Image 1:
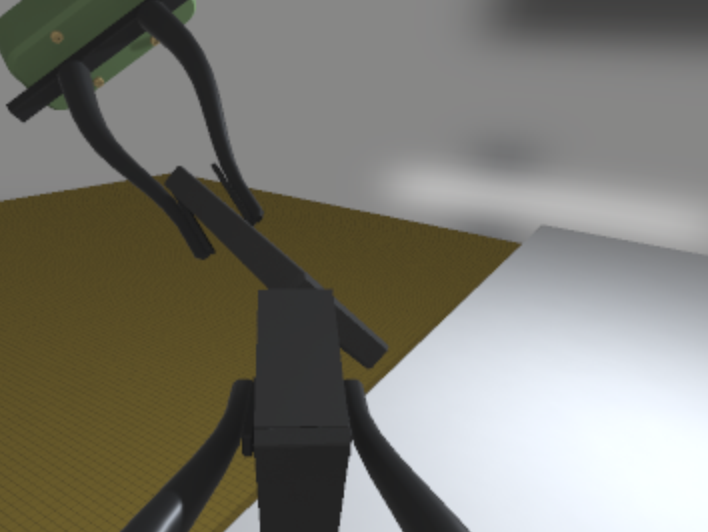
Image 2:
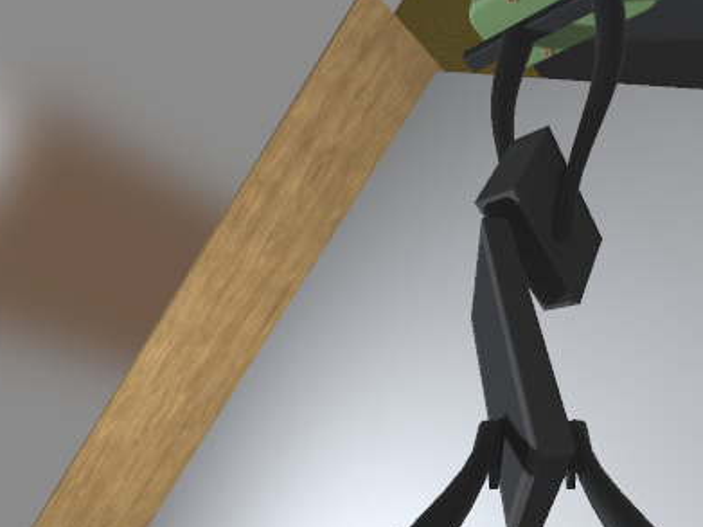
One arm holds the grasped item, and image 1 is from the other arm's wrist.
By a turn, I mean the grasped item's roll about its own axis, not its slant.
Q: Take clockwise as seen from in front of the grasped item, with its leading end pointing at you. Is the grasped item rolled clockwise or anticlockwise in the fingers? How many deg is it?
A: Anticlockwise, 11°
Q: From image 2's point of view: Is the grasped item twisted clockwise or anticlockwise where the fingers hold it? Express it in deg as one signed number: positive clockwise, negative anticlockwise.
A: 11
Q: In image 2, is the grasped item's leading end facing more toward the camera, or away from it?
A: Away
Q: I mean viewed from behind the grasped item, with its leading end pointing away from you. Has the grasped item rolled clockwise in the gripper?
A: Yes
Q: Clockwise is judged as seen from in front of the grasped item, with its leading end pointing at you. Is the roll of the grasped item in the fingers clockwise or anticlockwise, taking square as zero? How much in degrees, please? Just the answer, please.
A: Anticlockwise, 11°
